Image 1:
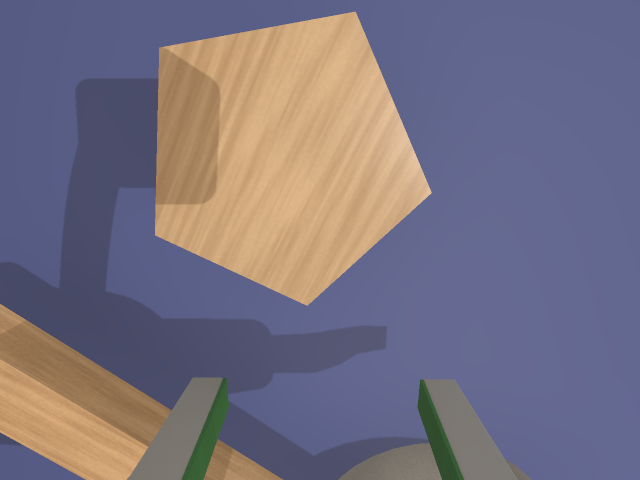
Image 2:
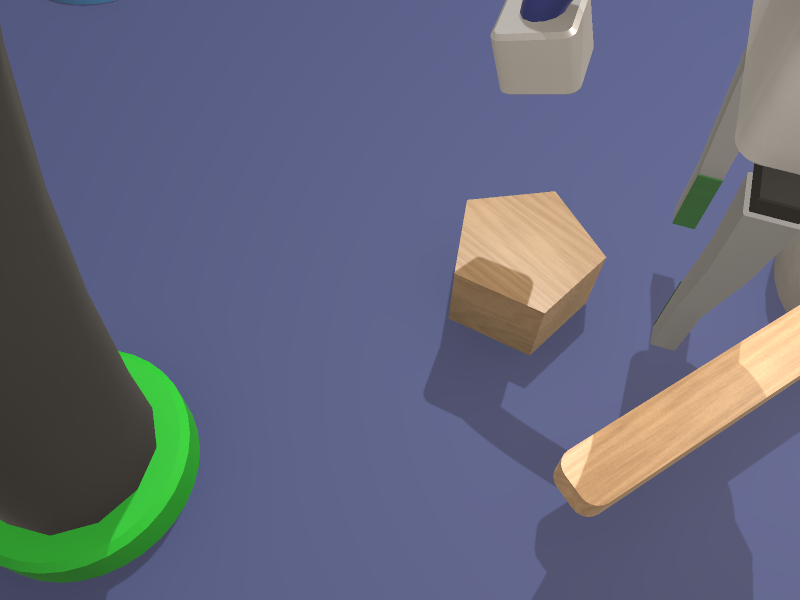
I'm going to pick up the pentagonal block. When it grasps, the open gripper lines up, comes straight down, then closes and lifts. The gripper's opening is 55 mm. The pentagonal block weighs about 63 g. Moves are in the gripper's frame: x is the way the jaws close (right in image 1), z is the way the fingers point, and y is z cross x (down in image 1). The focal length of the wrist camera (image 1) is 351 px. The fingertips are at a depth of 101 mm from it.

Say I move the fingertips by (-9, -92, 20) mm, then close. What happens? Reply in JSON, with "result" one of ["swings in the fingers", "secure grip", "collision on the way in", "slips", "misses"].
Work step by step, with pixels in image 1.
Open fingertips: (187, 54) and (391, 54)
Their height above the table: 13 mm
Way in: clear.
The fingers overlap it by 24 mm from their tips.
Width at the pads: 43 mm
Once gripped, the pads press on it about 20° from head-on.
Weight: about 63 g
Center of mass: (289, 162), 27 mm horizontally from the middle of where it's gripped
The pads can hold that.
Answer: {"result": "secure grip"}
